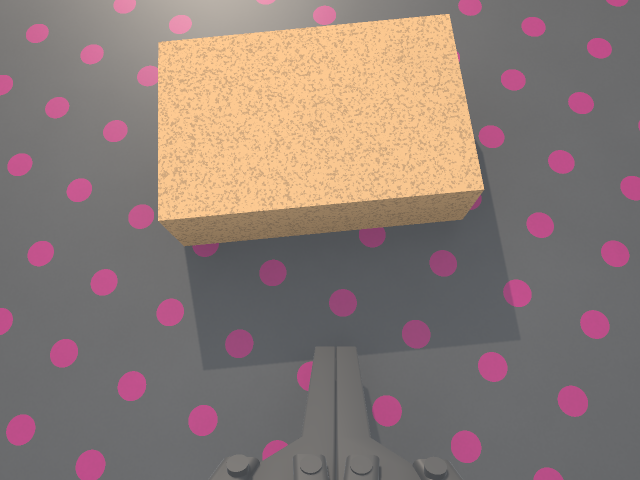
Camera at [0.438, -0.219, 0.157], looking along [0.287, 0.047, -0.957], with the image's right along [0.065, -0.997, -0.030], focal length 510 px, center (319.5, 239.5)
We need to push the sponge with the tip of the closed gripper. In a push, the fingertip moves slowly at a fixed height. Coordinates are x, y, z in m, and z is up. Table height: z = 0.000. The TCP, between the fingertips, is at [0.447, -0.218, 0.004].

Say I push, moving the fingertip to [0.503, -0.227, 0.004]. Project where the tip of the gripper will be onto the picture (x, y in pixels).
[371, 184]

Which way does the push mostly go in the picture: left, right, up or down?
up

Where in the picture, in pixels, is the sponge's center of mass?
[313, 132]

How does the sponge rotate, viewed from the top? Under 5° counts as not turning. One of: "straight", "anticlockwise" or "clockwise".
anticlockwise

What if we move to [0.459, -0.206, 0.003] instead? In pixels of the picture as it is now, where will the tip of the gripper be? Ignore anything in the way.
[295, 318]

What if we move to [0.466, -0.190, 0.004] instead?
[245, 291]

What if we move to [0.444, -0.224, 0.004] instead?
[355, 373]

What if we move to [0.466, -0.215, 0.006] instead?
[327, 296]
